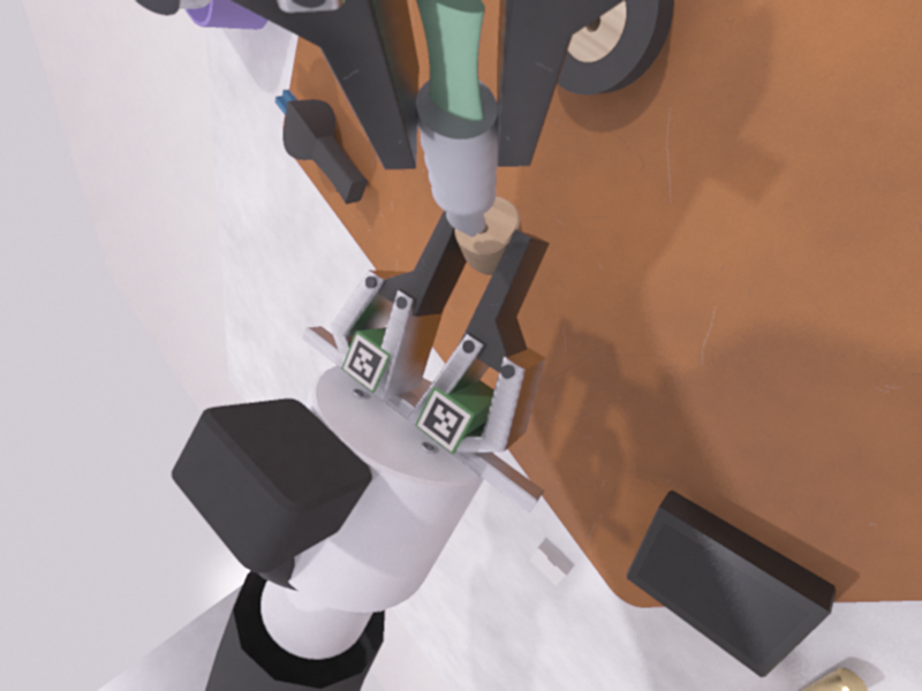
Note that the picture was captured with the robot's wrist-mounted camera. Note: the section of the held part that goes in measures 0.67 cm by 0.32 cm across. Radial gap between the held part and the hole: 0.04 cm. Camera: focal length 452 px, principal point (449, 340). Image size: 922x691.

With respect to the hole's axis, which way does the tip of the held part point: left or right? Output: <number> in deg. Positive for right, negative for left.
-7
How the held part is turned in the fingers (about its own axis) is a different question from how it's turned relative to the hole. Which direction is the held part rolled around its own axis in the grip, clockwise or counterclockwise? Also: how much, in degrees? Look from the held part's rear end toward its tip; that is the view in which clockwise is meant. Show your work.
Across its tip, its midline runs from (457, 224) to (476, 234)
Square in the fingers, that would run from (455, 229) to (478, 229)
So it's rolled about 29° clockwise
=> clockwise, 29°
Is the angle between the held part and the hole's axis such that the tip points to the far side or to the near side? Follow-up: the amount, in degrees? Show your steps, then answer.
If it were straight, the held part would be seen about 33° from end-on
It's seen about 23° from end-on
Its rear end leans 33 - 23 = 10° to the near side, so its tip points to the far side
=> far side, 10°
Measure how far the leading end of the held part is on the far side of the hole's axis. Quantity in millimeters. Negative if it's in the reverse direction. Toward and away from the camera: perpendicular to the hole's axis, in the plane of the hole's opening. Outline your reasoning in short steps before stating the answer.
Tip at (467, 229), hole at (477, 226)
Gap along the axis ≈ 8.9 mm
Pushed straight in, it lands at (472, 244)
Its miss has a component of 15.3 px to the near side
Scale that way ≈ 2.78 px/mm
Offset = 15.3 / 2.78 = 5.5 mm
=> -5.5
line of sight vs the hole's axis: 32°
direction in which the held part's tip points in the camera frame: [0.07, 0.16, 0.98]
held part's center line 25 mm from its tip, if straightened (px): (446, 176)
